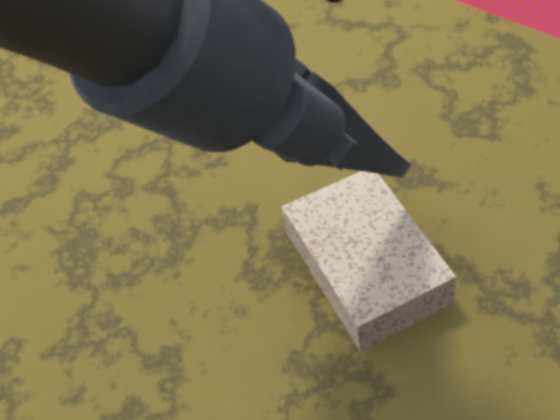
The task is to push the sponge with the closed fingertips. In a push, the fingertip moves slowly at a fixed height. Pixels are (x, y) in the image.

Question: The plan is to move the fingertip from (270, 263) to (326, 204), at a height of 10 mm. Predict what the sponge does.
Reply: It slides, and turns clockwise by about 25° (seen from above).
